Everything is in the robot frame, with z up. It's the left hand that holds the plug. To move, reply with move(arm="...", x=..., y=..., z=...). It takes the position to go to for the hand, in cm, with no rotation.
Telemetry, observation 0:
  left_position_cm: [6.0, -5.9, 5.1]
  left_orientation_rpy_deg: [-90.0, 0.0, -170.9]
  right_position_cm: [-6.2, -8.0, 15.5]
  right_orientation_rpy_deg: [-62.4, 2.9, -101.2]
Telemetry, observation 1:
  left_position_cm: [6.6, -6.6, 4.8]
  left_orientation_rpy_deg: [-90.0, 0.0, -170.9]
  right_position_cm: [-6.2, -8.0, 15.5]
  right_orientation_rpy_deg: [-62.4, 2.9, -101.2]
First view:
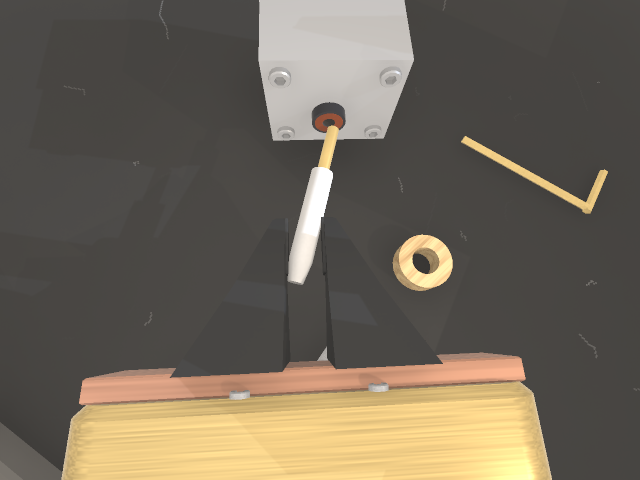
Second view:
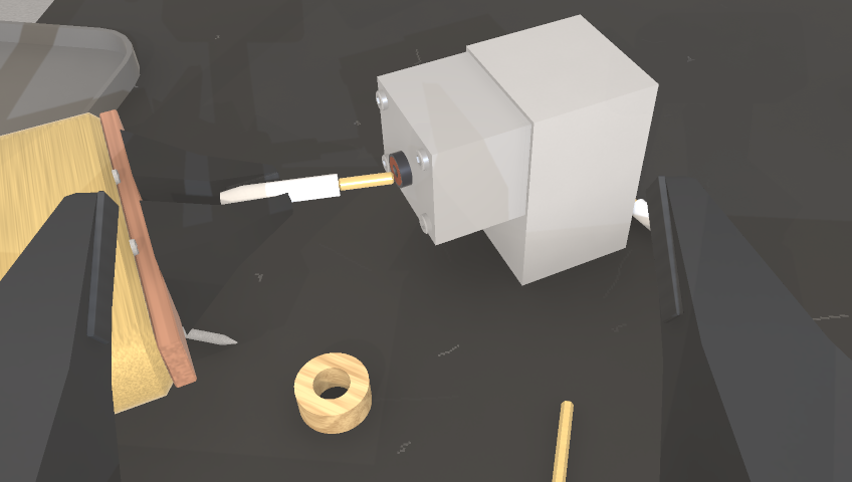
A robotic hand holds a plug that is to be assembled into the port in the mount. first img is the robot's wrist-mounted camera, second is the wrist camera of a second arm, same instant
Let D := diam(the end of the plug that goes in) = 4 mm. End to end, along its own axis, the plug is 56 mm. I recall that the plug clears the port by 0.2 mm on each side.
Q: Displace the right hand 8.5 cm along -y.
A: move(arm="right", x=-6.2, y=-16.5, z=15.5)
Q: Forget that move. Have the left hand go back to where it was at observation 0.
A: move(arm="left", x=6.0, y=-5.9, z=5.1)
